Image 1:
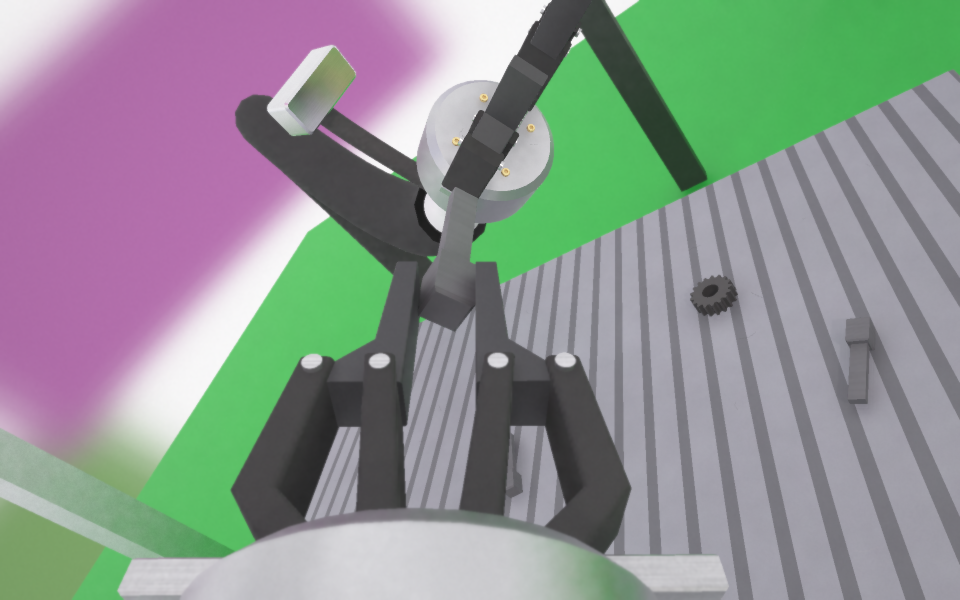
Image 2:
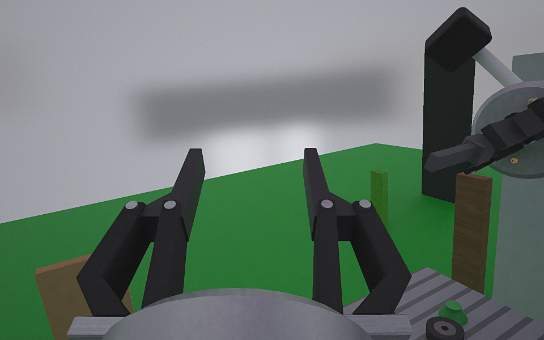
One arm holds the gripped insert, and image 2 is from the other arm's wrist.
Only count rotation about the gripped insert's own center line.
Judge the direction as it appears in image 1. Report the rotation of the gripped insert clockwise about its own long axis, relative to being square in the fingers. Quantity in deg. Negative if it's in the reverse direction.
+29

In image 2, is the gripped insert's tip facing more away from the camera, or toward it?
toward

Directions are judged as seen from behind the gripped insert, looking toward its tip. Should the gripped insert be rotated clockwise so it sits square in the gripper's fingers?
no
